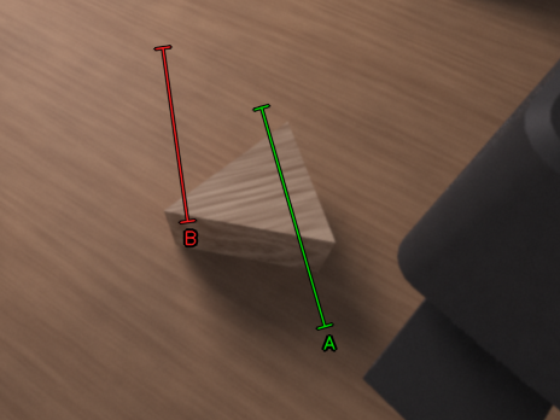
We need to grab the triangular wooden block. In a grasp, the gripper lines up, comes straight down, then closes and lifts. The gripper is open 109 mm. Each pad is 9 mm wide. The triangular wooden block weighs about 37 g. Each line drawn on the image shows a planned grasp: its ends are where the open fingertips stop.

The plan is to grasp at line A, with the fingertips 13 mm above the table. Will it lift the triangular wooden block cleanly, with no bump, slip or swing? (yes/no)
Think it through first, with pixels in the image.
Open fingertips: (261, 107) and (324, 326)
Way in: clear.
The fingers overlap it by 24 mm from their tips.
Width at the pads: 55 mm
Once gripped, the pads press on it head-on.
Weight: about 37 g
Center of mass: (260, 208), 17 mm horizontally from the middle of where it's gripped
The pads can hold that.
Answer: yes
